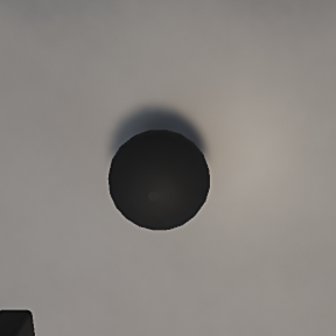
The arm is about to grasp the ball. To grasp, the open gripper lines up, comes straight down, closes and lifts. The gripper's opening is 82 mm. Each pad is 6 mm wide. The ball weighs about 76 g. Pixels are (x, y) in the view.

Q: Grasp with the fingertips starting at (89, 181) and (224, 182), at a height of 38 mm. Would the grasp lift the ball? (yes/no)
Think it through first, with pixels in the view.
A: Way in: clear.
The fingers overlap it by 25 mm from their tips.
Width at the pads: 59 mm
Once gripped, the pads press on it about 10° from head-on.
Weight: about 76 g
Center of mass: (159, 179), 2 mm horizontally from the middle of where it's gripped
The pads can hold that.
Answer: yes
